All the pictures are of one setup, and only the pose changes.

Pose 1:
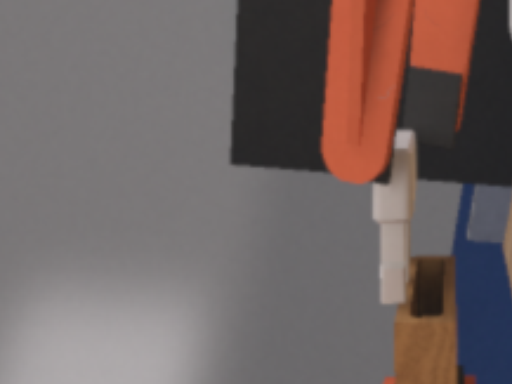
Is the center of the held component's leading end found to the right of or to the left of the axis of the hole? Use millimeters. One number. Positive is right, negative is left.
-7.4
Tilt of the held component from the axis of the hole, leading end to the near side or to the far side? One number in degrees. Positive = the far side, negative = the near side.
-2
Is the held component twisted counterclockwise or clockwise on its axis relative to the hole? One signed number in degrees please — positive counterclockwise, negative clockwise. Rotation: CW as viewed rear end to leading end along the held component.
2
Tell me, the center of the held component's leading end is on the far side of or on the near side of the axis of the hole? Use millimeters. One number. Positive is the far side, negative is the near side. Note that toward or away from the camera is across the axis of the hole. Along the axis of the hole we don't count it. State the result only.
2.9
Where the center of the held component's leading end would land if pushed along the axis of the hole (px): (397, 281)

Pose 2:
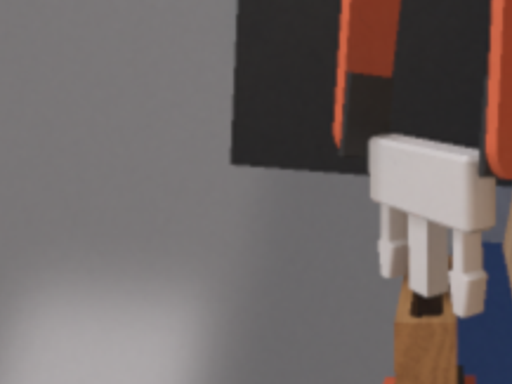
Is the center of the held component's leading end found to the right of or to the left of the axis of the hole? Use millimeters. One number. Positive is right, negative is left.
-0.1
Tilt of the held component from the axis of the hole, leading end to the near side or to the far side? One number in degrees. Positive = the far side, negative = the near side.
0
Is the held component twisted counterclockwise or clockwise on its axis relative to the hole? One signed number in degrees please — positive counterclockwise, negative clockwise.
36
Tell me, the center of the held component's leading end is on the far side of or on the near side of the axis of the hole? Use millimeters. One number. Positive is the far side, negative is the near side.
-6.4
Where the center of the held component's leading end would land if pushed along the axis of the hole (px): (428, 294)

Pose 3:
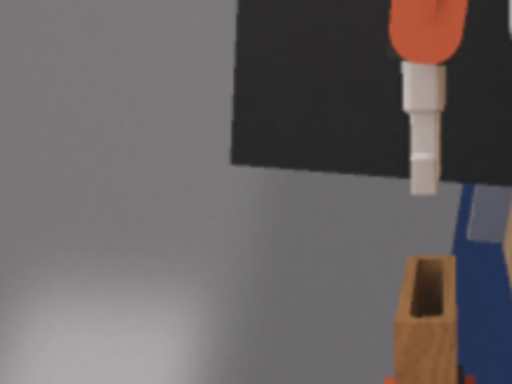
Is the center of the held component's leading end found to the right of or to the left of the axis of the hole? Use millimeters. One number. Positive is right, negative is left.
0.0
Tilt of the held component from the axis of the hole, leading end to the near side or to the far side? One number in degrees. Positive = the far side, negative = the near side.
0
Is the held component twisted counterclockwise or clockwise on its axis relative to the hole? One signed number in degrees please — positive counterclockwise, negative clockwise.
0
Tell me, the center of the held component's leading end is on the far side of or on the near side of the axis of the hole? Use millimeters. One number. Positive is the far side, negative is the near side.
0.0
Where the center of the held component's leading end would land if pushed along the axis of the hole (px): (428, 284)

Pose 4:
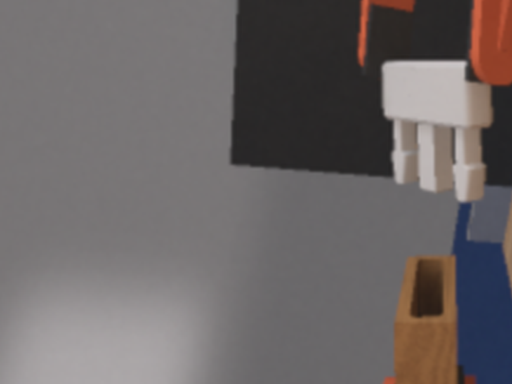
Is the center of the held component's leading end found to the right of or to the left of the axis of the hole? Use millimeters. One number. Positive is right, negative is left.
2.2
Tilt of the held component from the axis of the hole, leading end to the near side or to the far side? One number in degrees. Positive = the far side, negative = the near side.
0
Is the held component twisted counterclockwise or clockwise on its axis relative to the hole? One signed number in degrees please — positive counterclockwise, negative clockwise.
34
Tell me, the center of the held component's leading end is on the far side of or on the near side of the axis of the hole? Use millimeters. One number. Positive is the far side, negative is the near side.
16.0
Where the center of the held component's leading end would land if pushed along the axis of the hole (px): (437, 263)

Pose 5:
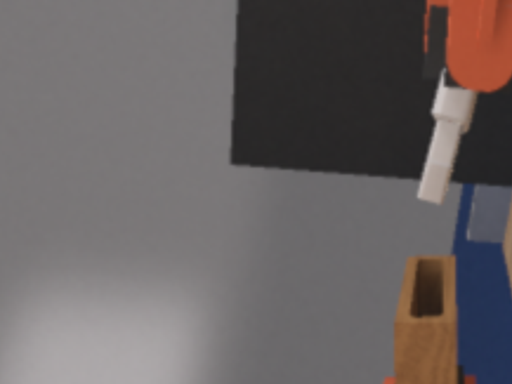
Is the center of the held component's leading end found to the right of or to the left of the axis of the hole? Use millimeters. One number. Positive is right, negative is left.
1.1
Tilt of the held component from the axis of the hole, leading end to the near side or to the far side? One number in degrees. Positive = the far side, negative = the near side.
-9
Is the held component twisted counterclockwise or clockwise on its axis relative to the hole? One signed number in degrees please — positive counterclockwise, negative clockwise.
-2
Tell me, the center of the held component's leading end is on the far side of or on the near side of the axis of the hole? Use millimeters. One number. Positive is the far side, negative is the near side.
2.0
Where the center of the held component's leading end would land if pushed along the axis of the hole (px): (433, 281)

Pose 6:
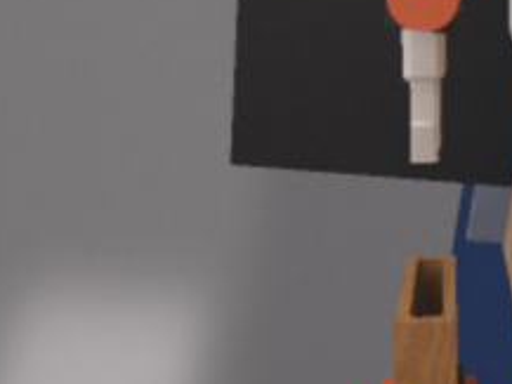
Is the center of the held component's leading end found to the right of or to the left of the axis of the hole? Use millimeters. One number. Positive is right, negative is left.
0.1
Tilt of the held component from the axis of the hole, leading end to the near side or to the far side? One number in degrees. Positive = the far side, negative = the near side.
0
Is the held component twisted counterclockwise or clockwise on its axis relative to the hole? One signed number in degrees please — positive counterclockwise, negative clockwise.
0
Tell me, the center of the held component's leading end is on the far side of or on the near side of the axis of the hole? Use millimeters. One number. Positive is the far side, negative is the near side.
0.3
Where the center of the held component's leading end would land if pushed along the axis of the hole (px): (429, 284)

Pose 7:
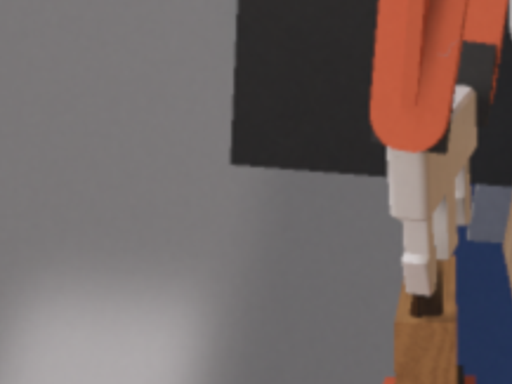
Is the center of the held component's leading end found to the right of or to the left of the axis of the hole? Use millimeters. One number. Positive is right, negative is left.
3.0
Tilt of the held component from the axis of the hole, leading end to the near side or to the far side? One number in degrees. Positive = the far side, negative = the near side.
13
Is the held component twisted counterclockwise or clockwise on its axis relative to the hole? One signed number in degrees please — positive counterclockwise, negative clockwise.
-16
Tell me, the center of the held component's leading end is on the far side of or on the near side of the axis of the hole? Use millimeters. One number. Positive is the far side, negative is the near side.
-6.9
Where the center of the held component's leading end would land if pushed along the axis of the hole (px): (441, 295)

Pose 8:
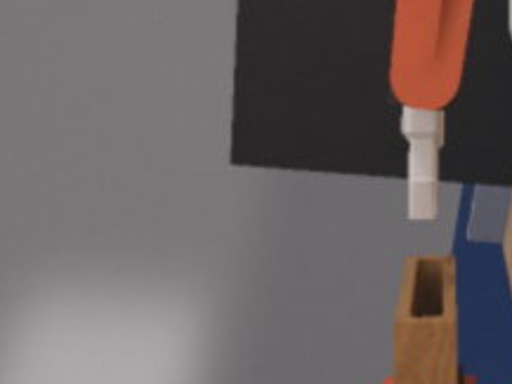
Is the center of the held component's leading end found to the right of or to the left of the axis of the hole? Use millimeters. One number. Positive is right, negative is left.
-0.7
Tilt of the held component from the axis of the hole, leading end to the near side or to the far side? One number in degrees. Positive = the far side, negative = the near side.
-12
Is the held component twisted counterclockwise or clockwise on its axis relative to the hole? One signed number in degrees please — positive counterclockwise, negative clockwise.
0
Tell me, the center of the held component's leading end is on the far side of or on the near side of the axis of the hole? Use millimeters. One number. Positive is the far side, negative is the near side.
2.1
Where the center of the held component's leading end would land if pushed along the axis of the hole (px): (425, 281)
